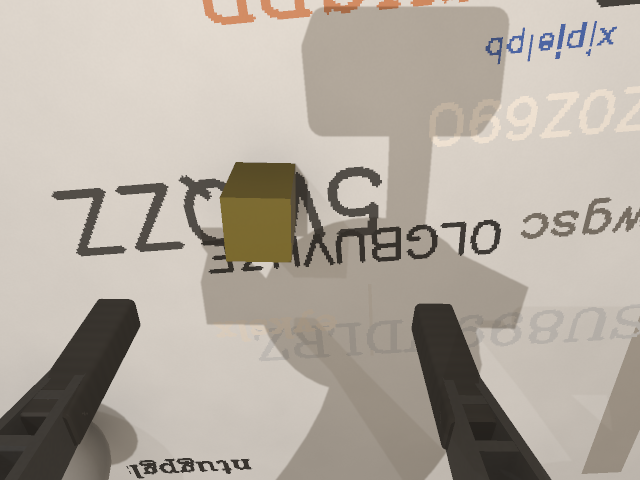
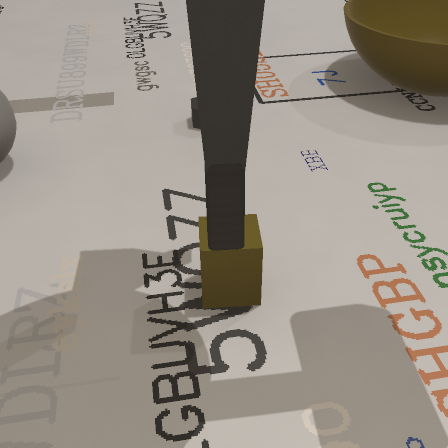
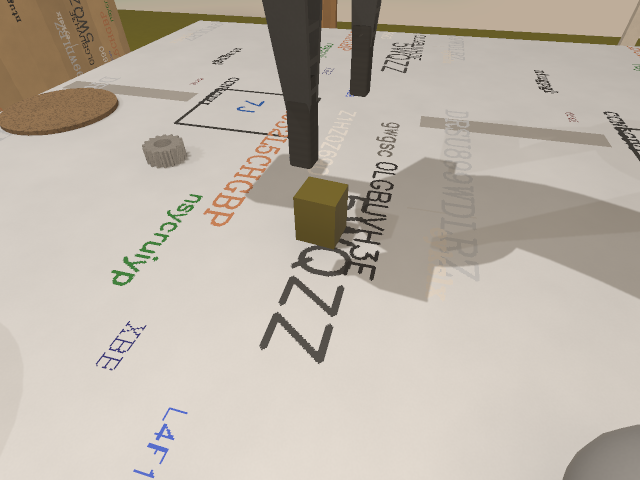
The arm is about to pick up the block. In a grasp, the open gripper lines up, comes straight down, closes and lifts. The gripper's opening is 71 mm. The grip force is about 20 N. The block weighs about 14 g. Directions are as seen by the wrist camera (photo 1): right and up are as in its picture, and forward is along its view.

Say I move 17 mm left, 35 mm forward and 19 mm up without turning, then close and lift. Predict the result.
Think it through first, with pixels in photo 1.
Open fingertips: [131, 240] and [342, 243]
Their height above the table: 26 mm
Way in: clear.
The fingers overlap it by 4 mm from their tips.
Width at the pads: 21 mm
Once gripped, the pads press on it head-on.
Weight: about 14 g
Center of mass: [262, 210], 6 mm horizontally from the middle of where it's gripped
The pads can hold that.
Answer: It's held firmly, and lifts cleanly.

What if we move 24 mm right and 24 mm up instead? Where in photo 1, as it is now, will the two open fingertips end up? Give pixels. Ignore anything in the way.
[231, 220] and [505, 224]

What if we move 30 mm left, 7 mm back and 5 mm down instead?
[3, 337] and [297, 341]

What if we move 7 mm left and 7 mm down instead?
[112, 339] and [386, 343]

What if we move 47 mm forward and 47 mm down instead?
[191, 421] and [386, 423]

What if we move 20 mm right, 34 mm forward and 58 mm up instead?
[239, 122] and [451, 126]

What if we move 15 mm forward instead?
[160, 305] and [401, 308]

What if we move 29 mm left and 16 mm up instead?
[28, 251] and [303, 255]
